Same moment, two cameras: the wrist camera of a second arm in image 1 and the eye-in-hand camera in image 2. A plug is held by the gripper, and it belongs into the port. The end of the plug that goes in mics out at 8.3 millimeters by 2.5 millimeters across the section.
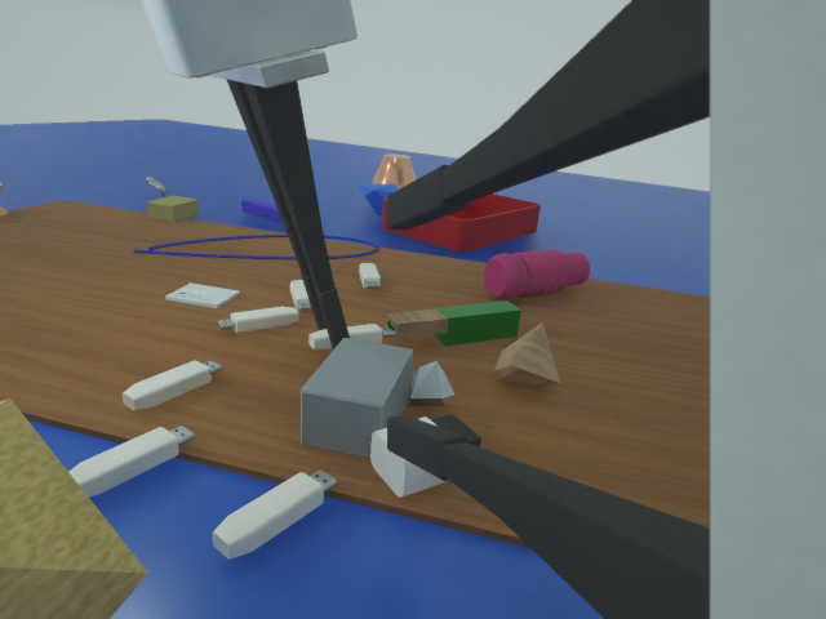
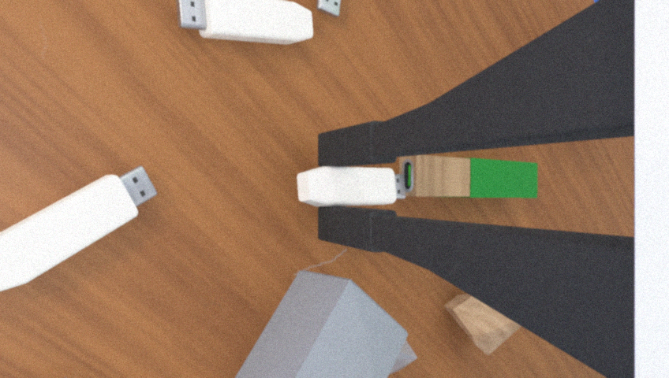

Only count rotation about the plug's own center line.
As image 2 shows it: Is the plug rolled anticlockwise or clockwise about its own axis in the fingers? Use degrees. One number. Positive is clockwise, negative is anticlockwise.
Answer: -7.3
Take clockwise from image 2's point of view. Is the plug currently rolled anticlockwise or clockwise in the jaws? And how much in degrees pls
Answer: anticlockwise, 7.3 degrees
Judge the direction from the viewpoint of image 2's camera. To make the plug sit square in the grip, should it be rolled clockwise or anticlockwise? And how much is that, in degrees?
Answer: clockwise, 7.3 degrees
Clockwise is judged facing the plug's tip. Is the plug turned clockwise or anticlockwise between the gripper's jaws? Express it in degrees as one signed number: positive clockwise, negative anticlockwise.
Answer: 7.3
